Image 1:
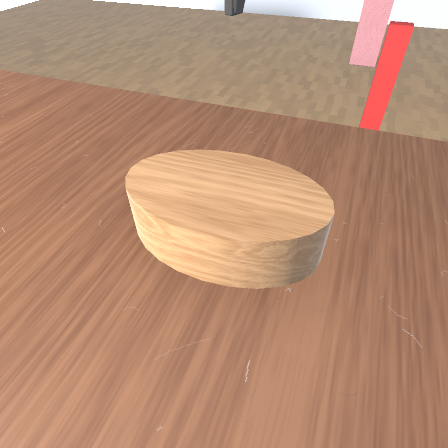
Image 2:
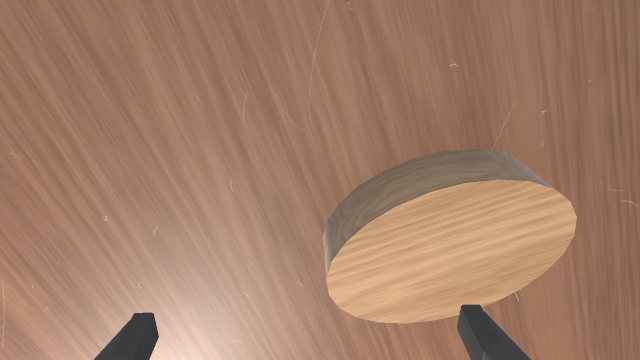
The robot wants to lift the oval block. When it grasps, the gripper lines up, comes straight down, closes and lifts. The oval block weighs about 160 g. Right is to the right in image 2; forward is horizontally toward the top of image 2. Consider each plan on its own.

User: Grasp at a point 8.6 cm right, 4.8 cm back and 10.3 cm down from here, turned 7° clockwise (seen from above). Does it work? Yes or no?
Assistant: No

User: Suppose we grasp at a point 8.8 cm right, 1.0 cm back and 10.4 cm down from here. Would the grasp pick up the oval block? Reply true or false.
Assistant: false

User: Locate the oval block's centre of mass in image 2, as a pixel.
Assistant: (436, 235)
